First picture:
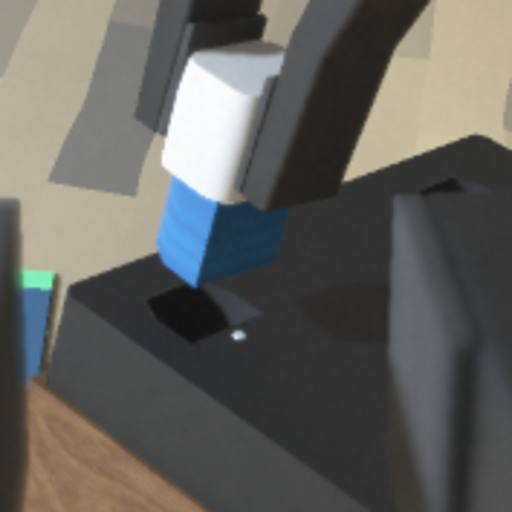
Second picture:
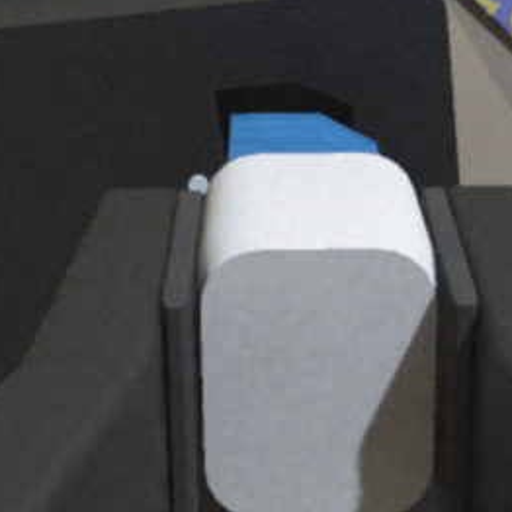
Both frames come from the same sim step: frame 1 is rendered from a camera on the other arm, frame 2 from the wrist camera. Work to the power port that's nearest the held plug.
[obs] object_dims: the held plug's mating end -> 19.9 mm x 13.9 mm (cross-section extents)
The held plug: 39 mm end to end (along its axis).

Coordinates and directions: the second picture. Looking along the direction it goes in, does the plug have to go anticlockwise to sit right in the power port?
Yes
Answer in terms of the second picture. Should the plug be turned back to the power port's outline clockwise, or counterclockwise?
counterclockwise
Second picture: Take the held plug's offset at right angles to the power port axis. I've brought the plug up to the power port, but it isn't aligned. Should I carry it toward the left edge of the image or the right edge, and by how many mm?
The left edge, 1.1 mm
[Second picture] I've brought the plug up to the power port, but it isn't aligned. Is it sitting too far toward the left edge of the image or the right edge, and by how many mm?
The right edge, 1.1 mm
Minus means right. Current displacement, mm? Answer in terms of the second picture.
-1.1 mm
